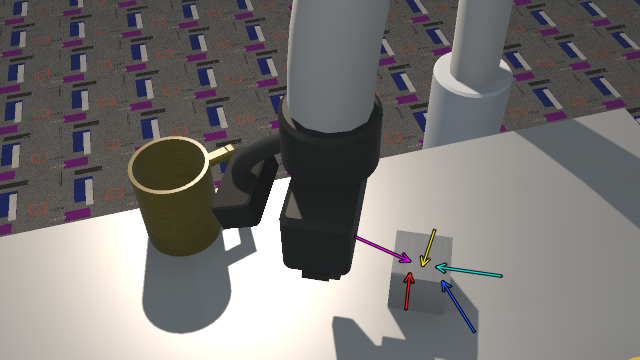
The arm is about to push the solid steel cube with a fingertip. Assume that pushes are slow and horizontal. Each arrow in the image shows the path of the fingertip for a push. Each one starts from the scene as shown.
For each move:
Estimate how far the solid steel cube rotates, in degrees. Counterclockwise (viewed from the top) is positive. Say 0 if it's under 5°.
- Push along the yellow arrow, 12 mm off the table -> 0
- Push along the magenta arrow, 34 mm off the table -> 0
